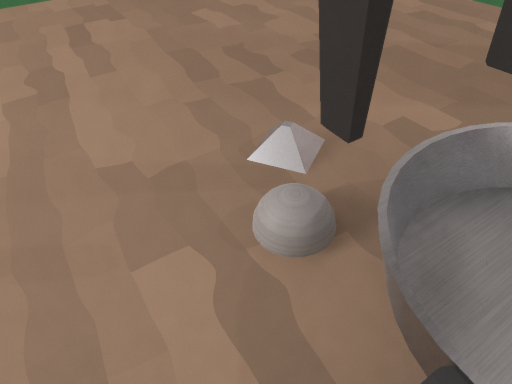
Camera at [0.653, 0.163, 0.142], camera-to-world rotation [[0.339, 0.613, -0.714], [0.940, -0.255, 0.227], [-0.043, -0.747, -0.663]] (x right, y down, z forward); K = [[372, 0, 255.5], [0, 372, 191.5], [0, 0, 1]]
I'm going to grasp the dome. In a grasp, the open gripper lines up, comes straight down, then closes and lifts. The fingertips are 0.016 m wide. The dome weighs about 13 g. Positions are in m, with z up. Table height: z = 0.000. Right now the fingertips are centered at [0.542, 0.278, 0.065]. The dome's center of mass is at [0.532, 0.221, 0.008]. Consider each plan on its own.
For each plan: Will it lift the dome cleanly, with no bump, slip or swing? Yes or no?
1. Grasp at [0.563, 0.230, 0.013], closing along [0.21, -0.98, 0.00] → No
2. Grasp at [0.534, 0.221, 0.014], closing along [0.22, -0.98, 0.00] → No
